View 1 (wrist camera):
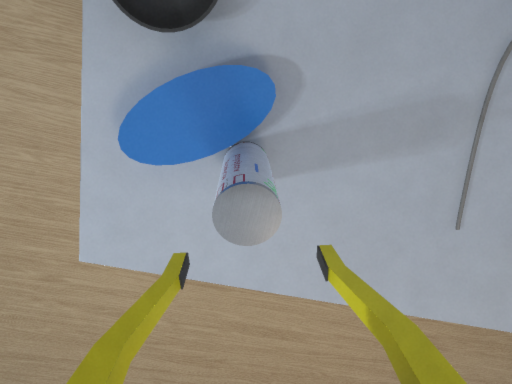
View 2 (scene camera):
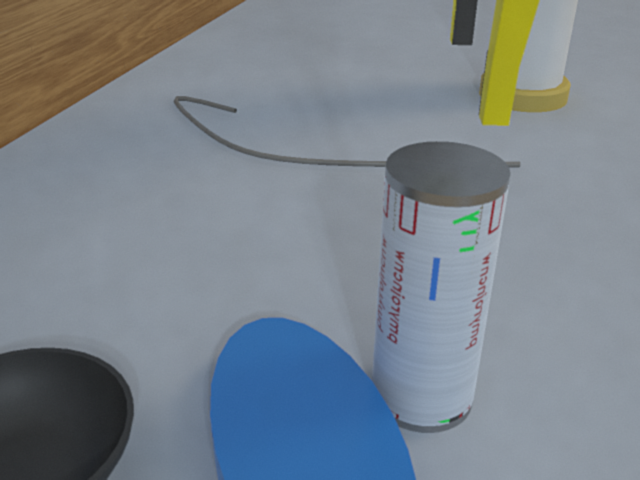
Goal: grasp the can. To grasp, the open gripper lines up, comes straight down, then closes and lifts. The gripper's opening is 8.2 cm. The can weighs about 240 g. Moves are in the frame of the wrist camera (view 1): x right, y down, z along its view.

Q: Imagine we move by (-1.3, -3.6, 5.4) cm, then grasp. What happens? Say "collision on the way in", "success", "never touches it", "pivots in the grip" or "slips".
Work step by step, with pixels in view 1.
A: Open fingertips: (188, 199) and (287, 194)
Their height above the table: 10.9 cm
Way in: clear.
The fingers overlap it by 2.5 cm from their tips.
Width at the pads: 5.4 cm
Once gripped, the pads press on it head-on.
Weight: about 240 g
Center of mass: (246, 184), 0.6 cm horizontally from the middle of where it's gripped
The pads can hold that.
Answer: success
